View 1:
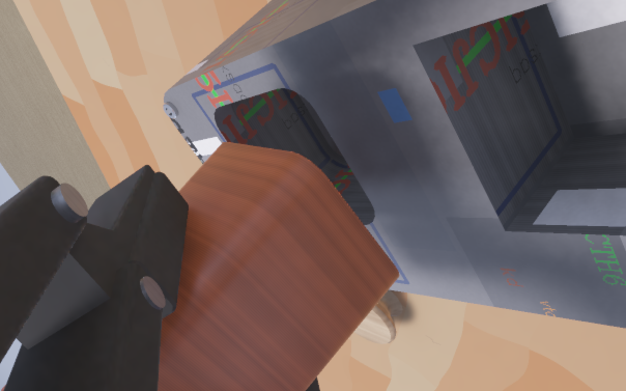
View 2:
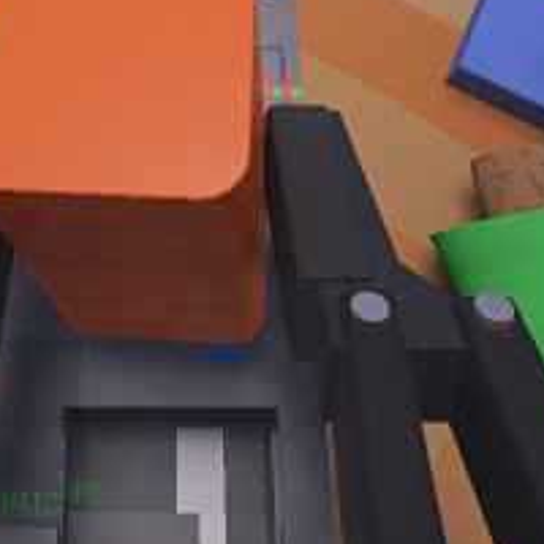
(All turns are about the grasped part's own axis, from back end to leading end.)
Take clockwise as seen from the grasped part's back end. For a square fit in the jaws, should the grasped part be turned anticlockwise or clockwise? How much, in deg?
5° anticlockwise

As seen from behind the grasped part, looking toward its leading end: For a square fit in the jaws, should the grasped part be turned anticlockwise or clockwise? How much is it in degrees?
5° anticlockwise

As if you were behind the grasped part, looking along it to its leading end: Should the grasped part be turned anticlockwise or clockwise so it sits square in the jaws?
Anticlockwise

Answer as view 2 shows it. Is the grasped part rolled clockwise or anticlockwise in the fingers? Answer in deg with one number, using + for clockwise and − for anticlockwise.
5
